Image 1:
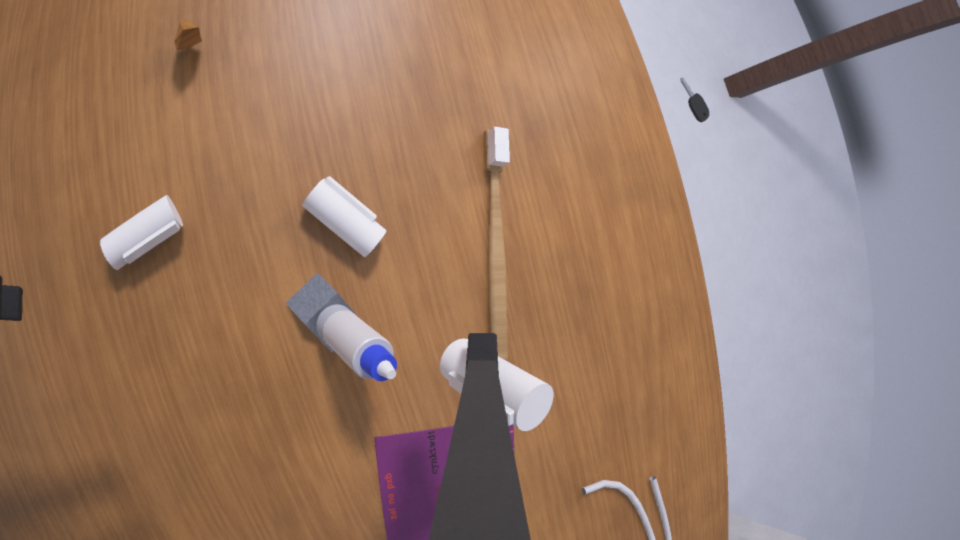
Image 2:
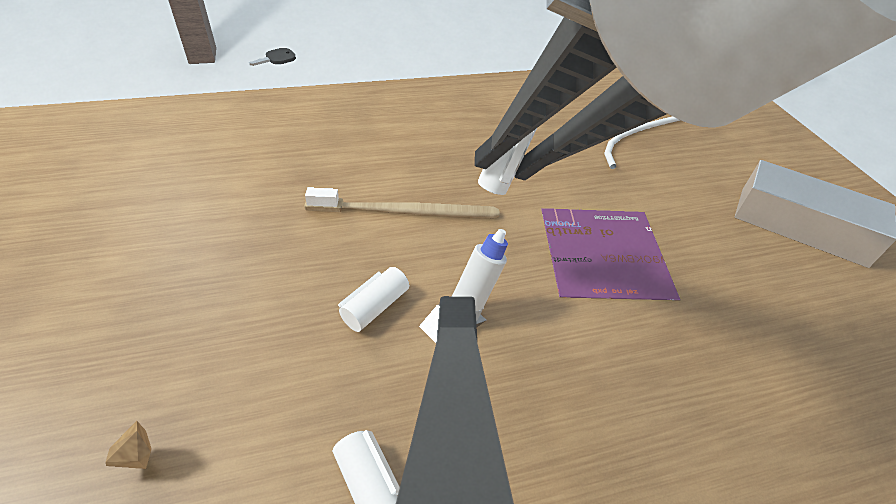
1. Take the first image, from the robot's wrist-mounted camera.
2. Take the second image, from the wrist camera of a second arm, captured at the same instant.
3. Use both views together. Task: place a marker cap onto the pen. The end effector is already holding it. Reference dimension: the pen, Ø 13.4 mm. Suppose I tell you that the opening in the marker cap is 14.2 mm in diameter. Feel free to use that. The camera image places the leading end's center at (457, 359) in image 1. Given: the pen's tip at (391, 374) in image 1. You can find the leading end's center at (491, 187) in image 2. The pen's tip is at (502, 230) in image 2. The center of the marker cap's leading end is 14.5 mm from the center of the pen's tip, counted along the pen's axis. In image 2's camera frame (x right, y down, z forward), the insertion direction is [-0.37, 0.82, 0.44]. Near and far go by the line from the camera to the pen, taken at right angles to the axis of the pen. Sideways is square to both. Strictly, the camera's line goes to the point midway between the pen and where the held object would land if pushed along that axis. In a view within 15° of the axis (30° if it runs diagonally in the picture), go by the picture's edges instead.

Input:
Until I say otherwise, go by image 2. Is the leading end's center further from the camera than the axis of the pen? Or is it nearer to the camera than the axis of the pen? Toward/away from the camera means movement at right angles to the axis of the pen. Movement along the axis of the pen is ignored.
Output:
Further
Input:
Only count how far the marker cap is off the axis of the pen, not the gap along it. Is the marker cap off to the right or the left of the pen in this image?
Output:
The left
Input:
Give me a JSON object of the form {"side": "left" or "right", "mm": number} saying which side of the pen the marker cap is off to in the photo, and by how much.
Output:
{"side": "left", "mm": 15.6}
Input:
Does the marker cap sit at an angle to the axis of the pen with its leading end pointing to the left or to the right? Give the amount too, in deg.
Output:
0°
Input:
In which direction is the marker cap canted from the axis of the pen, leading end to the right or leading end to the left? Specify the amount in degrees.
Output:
0°
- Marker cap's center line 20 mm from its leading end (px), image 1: (492, 381)
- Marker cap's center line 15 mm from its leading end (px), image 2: (502, 163)
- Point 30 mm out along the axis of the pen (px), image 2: (525, 183)
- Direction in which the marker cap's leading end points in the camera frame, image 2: [-0.37, 0.82, 0.44]
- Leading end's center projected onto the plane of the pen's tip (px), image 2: (481, 209)
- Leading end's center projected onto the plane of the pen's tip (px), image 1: (436, 345)
